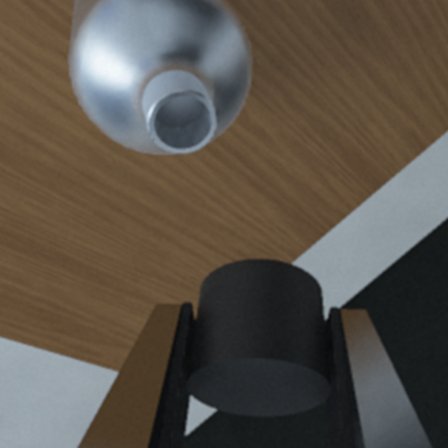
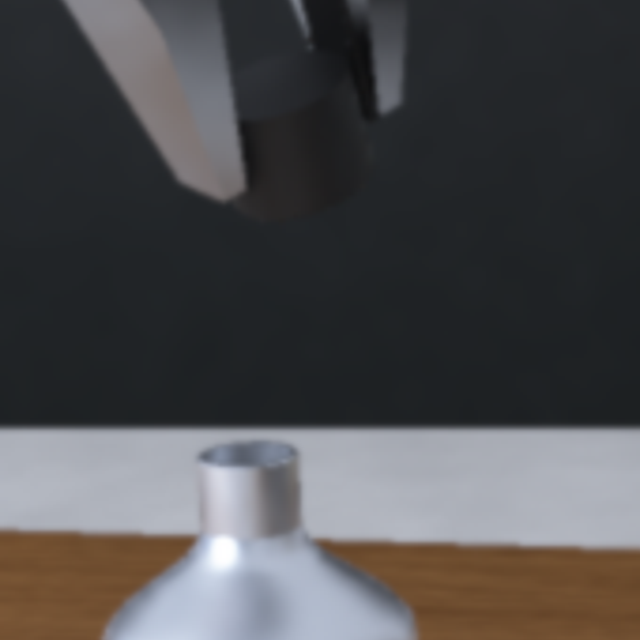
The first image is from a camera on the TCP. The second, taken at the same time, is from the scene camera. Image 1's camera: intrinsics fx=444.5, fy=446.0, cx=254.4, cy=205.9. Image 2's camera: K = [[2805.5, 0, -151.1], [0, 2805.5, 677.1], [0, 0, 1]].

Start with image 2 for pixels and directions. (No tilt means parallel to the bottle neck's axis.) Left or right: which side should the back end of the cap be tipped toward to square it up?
Right
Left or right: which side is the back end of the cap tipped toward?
Left
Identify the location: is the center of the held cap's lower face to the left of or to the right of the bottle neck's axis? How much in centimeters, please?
right, 1.16 cm
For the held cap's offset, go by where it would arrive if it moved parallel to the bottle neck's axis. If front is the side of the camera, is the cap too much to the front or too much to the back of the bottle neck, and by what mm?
Too much to the front, 8.3 mm.
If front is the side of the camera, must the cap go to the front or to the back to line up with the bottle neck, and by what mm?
To the back, 8.3 mm.
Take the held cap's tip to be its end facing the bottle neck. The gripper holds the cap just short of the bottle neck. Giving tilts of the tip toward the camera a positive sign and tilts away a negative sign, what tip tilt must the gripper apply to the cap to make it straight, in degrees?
+16°
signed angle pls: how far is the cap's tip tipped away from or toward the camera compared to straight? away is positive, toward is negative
+16°
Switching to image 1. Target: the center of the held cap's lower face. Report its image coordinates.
(261, 294)
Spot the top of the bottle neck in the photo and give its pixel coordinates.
(183, 123)
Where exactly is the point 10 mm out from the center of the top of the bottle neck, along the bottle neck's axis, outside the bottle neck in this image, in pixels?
(190, 144)
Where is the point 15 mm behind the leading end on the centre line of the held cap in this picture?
(258, 374)
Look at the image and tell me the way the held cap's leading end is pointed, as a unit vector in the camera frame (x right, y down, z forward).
[0.03, -0.72, 0.69]
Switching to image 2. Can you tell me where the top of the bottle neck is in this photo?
(247, 453)
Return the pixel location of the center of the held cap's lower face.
(304, 184)
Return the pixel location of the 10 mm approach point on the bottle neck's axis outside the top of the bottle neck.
(243, 395)
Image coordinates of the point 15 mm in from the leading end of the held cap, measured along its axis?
(281, 99)
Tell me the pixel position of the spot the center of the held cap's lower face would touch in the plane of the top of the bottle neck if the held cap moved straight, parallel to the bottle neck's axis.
(318, 461)
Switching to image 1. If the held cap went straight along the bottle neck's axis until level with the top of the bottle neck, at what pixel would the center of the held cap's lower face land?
(210, 165)
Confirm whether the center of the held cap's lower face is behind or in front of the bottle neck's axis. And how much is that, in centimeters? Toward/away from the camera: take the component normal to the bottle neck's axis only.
behind, 1.40 cm
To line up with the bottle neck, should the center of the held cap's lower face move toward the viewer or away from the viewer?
toward
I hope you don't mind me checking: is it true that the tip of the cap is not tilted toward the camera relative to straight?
No
